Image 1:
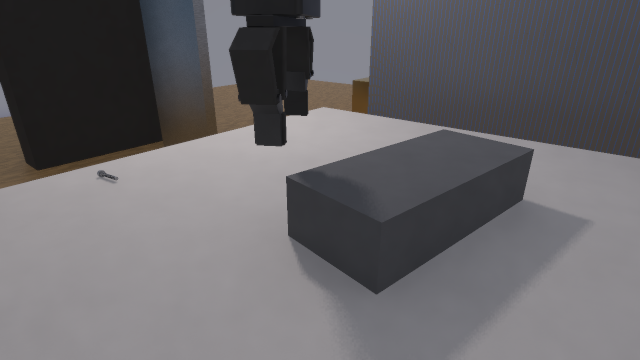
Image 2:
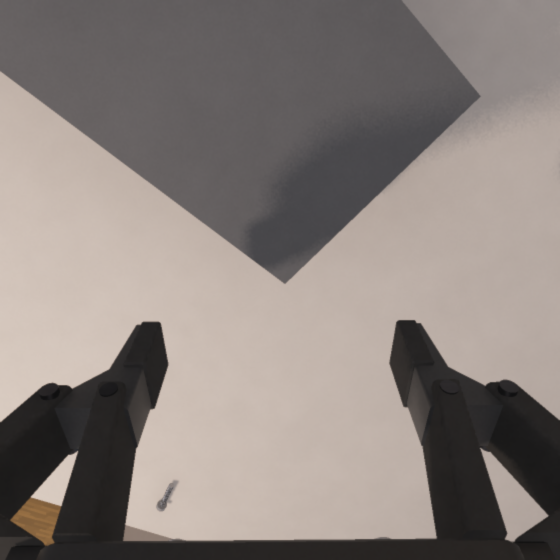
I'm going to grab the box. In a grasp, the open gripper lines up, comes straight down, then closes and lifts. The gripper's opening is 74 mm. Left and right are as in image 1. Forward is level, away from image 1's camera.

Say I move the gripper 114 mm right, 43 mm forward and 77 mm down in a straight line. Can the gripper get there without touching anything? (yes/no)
no
